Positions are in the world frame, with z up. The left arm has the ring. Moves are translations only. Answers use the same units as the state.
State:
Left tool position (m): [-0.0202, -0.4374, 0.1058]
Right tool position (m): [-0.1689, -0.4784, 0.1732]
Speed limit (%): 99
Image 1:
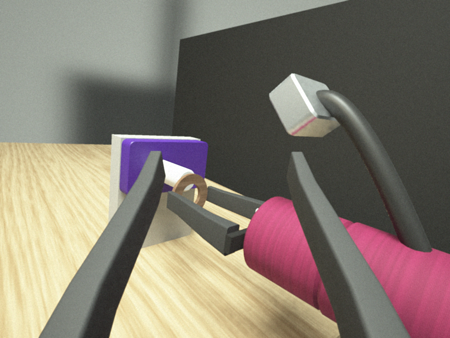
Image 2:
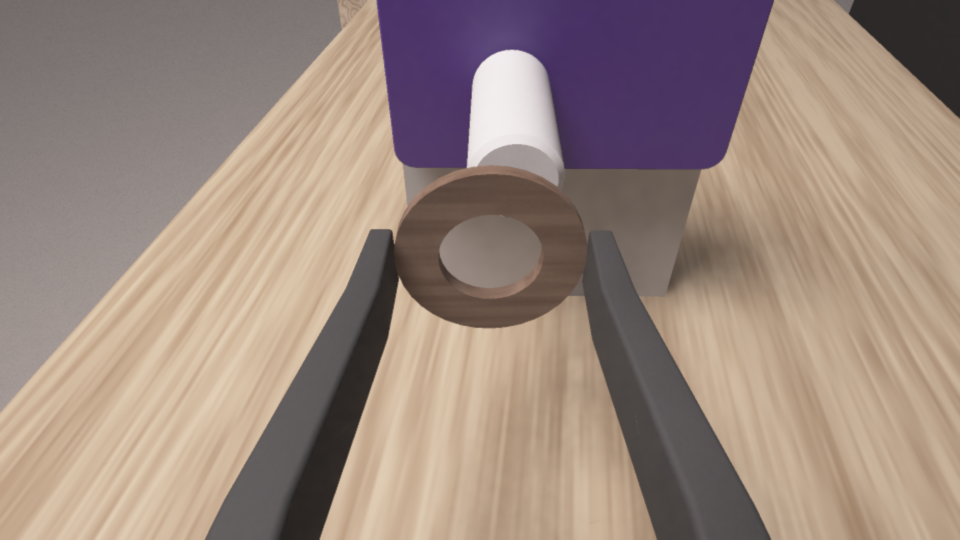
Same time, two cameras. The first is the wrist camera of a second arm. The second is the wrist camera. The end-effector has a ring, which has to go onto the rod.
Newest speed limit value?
99%

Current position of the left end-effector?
[-0.0202, -0.4374, 0.1058]
